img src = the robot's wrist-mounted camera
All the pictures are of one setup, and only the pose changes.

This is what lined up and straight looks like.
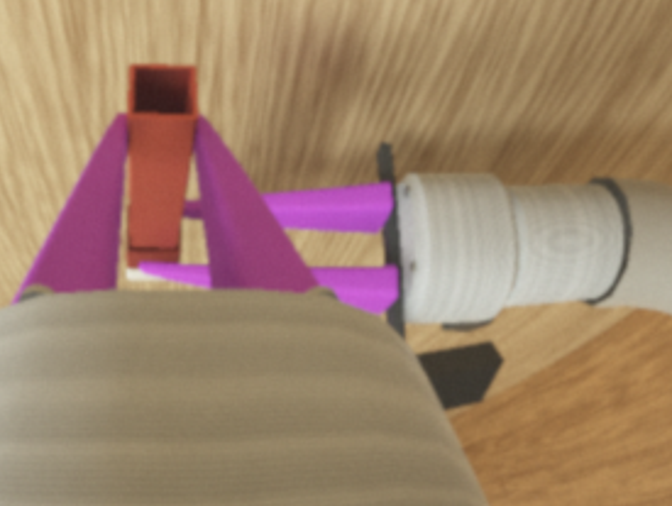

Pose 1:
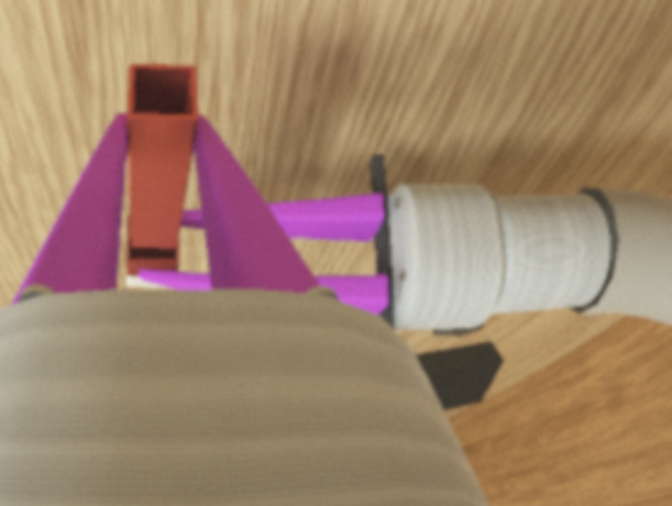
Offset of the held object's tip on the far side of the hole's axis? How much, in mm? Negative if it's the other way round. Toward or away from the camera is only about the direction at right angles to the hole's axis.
0.1

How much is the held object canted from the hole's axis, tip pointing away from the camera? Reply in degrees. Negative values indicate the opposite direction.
0.0

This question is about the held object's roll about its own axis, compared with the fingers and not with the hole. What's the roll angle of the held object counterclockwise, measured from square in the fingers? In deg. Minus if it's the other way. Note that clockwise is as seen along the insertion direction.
0.0

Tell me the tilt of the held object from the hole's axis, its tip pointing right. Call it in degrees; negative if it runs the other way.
0.0

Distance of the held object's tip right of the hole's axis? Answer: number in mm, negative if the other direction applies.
0.1
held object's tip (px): [154, 225]
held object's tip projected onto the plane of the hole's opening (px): [153, 237]

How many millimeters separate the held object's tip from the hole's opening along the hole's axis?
Hard to tell from this far: probably 9 to 34 mm. A closer look would settle it.

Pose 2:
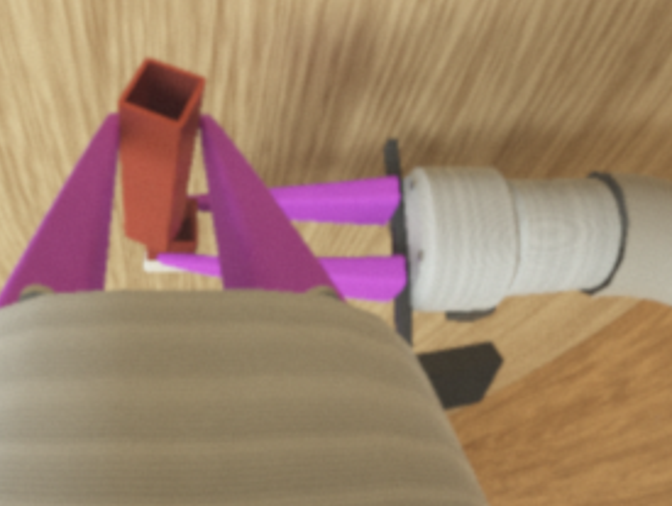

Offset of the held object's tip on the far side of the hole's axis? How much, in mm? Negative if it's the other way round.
-7.6

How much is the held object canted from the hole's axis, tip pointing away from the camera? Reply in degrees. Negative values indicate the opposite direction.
0.0

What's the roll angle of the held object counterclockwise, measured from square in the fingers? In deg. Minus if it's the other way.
-24.1

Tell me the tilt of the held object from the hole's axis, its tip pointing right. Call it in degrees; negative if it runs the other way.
0.0

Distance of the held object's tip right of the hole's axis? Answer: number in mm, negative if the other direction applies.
-7.6
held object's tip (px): [154, 225]
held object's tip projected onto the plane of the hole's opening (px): [153, 234]

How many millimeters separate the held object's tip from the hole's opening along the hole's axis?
Hard to tell from this far: probably 5 to 31 mm. A closer look would settle it.
